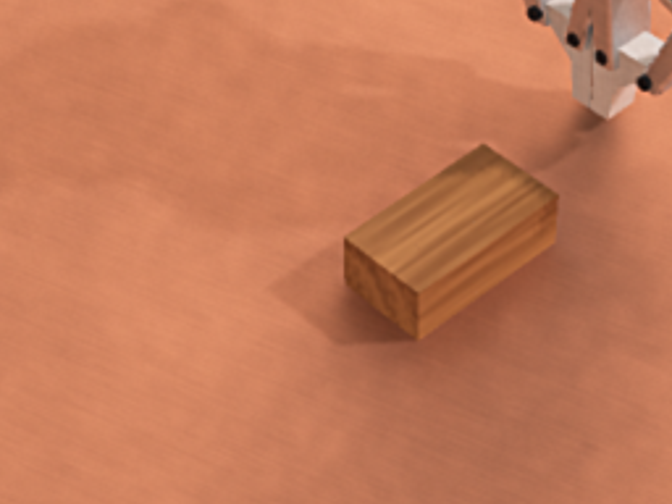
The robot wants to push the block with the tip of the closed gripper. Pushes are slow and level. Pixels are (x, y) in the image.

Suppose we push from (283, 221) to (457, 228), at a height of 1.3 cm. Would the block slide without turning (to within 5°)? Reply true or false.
false
